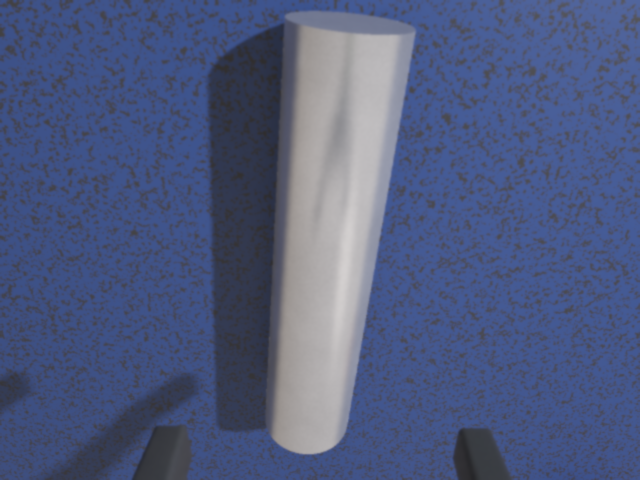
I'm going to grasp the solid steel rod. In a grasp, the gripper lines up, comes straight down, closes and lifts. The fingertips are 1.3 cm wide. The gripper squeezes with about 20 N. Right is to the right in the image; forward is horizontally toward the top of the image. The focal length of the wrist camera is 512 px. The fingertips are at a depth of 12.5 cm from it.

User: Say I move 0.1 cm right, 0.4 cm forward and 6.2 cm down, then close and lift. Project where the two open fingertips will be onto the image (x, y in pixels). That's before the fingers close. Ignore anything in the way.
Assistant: (230, 281) and (419, 282)

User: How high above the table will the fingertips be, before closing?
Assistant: 3.1 cm

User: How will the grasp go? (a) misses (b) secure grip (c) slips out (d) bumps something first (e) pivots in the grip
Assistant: c
